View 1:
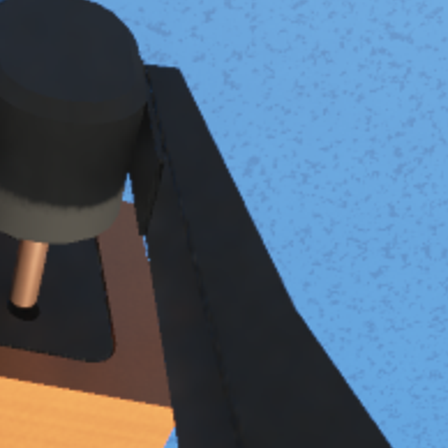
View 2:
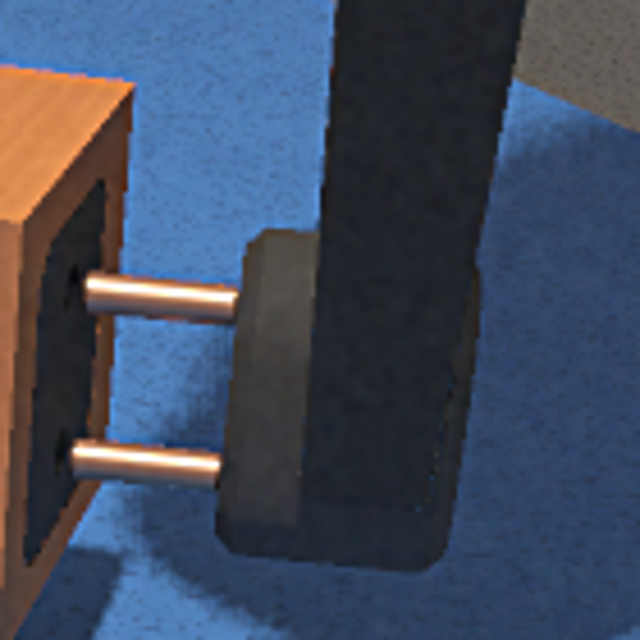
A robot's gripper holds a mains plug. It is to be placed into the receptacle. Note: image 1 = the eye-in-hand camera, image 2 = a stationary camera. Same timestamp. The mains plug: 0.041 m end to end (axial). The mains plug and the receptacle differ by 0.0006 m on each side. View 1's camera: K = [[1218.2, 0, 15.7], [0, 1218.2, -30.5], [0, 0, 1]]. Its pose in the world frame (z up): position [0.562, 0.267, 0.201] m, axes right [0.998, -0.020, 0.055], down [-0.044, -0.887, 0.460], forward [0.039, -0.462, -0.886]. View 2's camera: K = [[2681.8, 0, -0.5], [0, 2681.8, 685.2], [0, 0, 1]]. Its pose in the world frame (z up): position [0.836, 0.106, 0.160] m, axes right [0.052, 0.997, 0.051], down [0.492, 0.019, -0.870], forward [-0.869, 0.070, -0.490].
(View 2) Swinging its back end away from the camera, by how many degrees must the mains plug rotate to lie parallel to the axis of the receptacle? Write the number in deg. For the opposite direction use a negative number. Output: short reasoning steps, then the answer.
If it were straight, the mains plug would be seen about 79° from end-on
It's seen about 86° from end-on
Its back end leans 86 - 79 = 7° away from the camera, so its tip points towards the camera
=> -7
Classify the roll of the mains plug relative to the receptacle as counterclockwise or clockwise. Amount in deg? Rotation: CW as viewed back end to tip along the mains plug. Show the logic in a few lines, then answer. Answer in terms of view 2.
Across its tip, its midline runs from [70, 475] to [86, 273]
Matched to the receptacle, that would run from [71, 473] to [86, 274]
So it's rolled about 2° clockwise
=> 2 degrees clockwise
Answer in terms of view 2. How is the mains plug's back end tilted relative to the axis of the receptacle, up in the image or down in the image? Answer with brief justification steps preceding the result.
Tip at [78, 376]
30 mm back along its center line: [357, 404]
If it were straight, that would be at [353, 418]
The difference has a component of 14.7 px up in the image
At about 9.48 px/mm, that's 14.7 / 9.48 = 1.6 mm
Its back end leans asin(1.6 / 30) = 3° that way, so its tip points down in the image
=> Up
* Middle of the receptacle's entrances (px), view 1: [19, 266]
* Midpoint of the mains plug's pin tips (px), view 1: [21, 258]
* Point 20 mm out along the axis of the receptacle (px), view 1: [57, 170]
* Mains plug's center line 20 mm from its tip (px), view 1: [41, 158]
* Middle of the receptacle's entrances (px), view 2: [65, 372]
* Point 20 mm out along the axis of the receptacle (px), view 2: [247, 400]
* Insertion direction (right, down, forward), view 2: [-0.96, -0.17, 0.20]
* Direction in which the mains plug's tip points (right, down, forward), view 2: [-0.99, -0.11, 0.08]
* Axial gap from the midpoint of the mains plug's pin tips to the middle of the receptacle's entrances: 1.4 mm
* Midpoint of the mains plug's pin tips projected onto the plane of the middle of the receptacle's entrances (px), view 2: [65, 374]
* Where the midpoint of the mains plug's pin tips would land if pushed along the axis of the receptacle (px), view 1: [18, 265]
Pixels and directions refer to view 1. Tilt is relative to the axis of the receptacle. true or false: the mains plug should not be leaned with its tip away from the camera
true
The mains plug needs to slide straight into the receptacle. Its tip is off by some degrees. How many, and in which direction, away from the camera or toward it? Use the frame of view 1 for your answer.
2 degrees, away from the camera.
